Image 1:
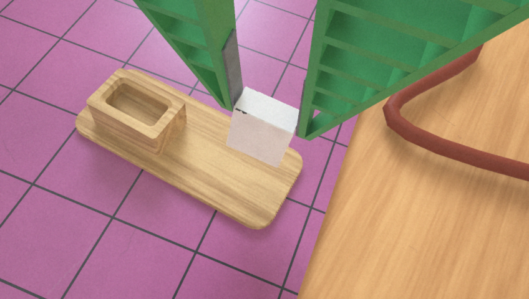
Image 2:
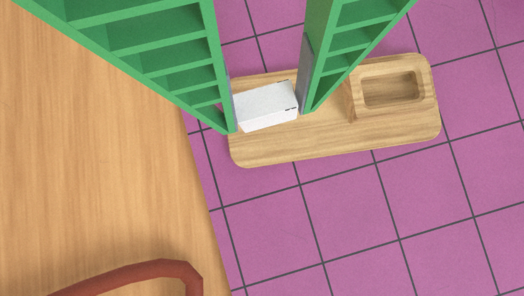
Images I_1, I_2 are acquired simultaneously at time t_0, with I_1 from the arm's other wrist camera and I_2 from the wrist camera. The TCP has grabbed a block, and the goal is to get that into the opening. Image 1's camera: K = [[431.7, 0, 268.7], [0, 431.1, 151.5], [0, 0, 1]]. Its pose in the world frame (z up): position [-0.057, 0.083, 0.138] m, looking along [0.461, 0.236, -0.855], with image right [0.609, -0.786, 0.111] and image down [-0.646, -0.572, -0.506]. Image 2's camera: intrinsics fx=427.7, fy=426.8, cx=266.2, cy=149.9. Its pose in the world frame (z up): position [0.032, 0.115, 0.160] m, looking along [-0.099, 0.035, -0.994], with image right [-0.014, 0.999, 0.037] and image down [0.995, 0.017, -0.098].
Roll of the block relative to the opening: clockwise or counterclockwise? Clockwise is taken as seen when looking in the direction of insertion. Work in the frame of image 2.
Counterclockwise
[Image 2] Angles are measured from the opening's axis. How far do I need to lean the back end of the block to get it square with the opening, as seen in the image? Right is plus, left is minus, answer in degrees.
4.7°
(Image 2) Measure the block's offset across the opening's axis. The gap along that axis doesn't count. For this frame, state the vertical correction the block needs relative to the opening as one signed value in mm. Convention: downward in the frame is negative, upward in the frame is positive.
+10.6 mm
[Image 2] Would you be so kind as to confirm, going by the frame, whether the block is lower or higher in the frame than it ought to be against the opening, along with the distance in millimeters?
Lower, 10.6 mm
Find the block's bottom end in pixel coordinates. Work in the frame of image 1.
(256, 146)
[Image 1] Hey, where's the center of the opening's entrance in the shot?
(136, 101)
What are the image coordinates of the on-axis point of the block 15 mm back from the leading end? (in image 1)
(265, 121)
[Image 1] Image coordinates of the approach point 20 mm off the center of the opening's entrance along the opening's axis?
(126, 61)
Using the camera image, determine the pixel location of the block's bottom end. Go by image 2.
(267, 113)
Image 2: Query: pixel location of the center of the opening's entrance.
(391, 87)
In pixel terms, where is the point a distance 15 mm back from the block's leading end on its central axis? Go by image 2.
(265, 105)
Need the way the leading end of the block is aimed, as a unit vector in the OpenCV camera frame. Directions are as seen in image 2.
[0.05, 0.08, 1.00]
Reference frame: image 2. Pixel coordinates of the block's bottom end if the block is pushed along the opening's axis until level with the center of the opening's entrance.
(266, 116)
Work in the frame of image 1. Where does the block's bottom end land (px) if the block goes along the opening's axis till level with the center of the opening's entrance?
(255, 153)
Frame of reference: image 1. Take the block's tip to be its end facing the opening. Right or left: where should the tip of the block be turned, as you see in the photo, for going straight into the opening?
right
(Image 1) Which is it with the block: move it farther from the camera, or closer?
Move it farther from the camera, 23.4 mm.
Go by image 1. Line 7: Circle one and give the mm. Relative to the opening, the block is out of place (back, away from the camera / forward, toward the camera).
Forward, toward the camera, 23.4 mm
